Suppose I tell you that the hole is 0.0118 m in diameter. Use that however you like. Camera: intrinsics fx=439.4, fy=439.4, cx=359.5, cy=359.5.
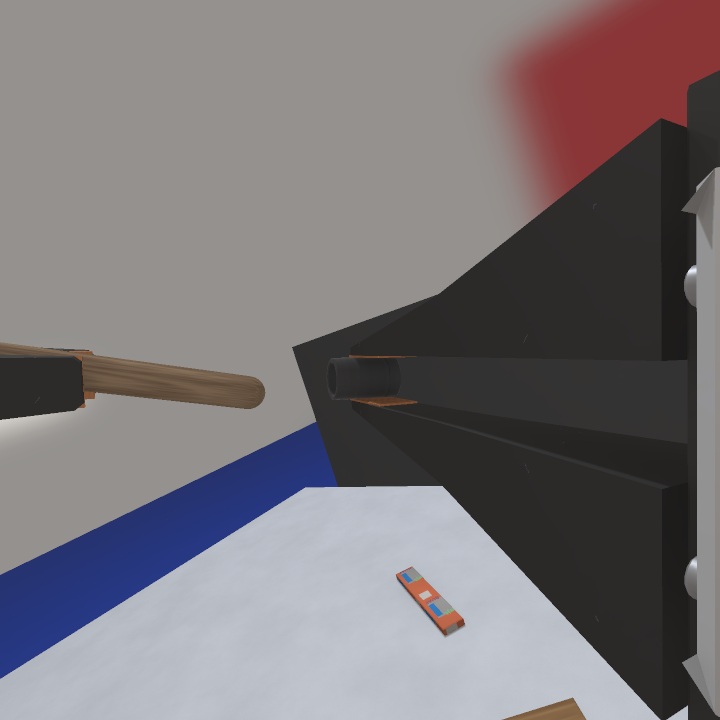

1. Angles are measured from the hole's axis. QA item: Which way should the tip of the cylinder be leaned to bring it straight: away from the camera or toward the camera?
The tip should be leaned 3° toward the camera.
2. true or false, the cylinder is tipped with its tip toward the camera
false
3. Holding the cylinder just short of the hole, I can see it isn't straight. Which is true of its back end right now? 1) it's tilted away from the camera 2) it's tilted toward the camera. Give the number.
2
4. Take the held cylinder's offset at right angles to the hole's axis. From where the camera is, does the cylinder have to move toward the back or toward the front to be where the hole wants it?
back
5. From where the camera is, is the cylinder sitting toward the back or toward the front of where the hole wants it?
front
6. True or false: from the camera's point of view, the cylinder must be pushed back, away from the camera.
True
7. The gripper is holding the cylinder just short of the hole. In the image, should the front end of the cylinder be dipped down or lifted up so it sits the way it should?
up
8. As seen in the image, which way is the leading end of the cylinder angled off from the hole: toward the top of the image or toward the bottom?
bottom
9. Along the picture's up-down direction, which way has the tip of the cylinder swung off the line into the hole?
Downward
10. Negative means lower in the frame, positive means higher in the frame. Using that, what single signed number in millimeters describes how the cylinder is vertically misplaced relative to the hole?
-4.2 mm
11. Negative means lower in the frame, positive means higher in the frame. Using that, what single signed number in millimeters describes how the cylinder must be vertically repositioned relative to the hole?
+4.2 mm
